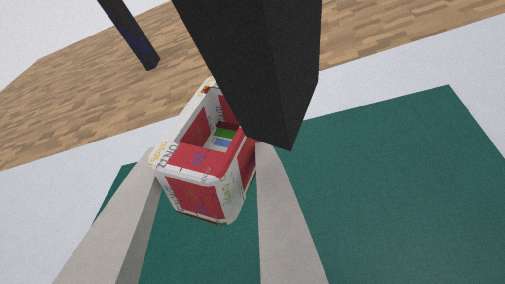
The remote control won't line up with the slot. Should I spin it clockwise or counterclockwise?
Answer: Spin it 6° counterclockwise.
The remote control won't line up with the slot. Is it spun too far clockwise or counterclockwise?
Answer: It's spun 6° too far clockwise.
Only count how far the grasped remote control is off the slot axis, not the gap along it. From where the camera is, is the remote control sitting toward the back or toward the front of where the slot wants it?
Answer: front
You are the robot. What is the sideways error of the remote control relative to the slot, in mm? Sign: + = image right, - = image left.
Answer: +28.6 mm
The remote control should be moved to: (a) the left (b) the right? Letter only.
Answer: a
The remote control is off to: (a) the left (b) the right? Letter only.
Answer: b
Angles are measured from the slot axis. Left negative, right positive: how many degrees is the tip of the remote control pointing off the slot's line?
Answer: 8°
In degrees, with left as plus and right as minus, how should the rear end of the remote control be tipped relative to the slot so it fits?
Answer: -8°
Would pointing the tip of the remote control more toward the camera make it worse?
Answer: No
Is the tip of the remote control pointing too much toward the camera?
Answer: No
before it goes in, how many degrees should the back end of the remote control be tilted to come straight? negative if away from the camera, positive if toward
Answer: -20°
